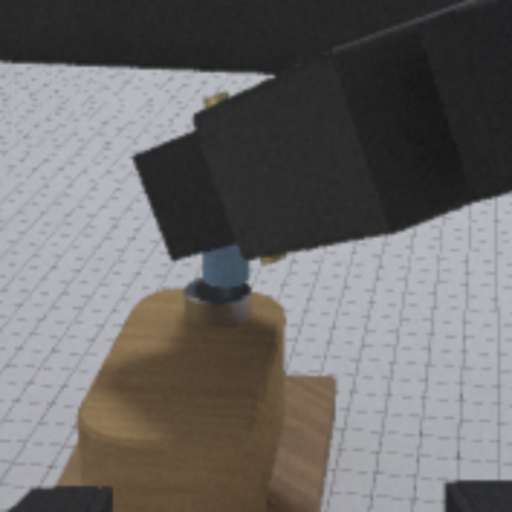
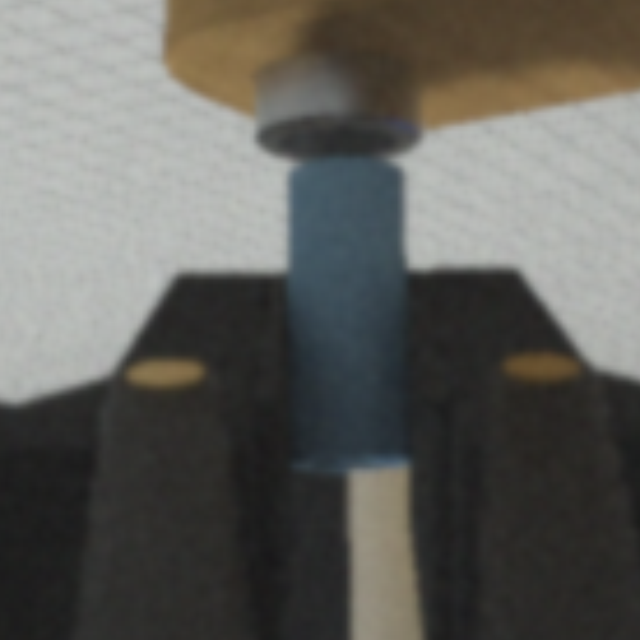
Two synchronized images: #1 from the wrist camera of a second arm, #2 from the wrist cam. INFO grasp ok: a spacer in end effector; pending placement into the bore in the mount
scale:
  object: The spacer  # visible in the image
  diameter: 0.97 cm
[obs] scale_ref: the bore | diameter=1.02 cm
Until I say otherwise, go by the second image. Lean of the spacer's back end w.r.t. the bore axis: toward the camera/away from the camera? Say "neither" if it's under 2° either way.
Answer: neither
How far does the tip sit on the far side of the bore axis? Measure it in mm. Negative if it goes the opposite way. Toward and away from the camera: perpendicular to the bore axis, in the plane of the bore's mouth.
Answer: -3
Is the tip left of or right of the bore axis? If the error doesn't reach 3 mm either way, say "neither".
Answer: neither
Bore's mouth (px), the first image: (217, 288)
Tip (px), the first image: (226, 277)
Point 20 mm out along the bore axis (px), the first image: (215, 198)
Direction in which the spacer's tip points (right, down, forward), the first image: [-0.01, 0.88, 0.48]
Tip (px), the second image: (345, 173)
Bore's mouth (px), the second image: (338, 143)
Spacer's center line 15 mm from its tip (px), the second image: (348, 354)
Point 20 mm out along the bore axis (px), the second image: (342, 379)
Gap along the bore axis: 3 mm
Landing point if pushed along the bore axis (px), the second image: (345, 133)
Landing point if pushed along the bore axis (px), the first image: (226, 292)
